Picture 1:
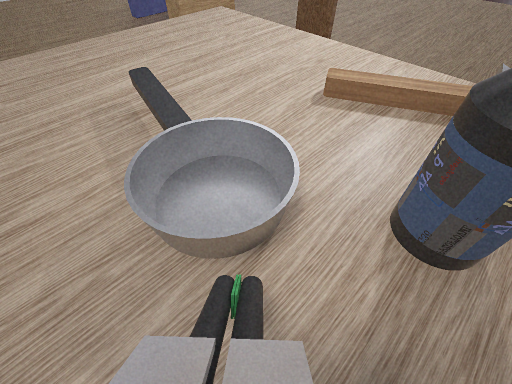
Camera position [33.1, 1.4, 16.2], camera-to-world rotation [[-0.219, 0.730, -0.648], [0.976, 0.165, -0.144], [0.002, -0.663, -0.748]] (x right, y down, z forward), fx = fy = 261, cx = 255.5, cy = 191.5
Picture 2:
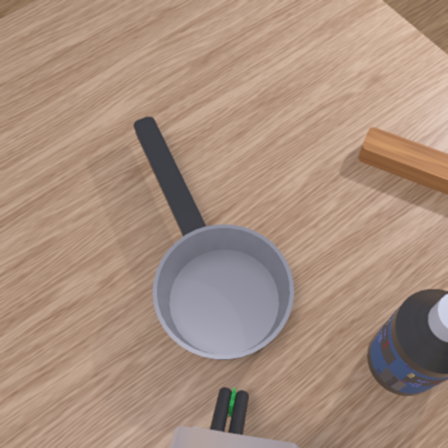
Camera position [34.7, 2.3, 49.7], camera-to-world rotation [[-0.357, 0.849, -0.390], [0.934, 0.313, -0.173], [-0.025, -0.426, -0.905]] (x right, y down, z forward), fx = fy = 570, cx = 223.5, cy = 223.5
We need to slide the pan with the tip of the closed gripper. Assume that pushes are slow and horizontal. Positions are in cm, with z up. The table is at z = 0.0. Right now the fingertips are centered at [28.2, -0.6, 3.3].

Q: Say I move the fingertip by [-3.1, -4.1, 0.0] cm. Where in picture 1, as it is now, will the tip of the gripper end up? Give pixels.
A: [186, 219]

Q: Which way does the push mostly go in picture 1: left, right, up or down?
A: up

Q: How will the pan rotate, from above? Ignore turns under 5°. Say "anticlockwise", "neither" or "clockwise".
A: clockwise

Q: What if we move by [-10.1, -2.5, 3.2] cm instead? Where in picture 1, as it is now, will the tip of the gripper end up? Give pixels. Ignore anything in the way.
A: [240, 114]

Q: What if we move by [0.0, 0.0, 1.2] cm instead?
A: [237, 274]

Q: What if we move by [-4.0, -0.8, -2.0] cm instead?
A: [244, 235]
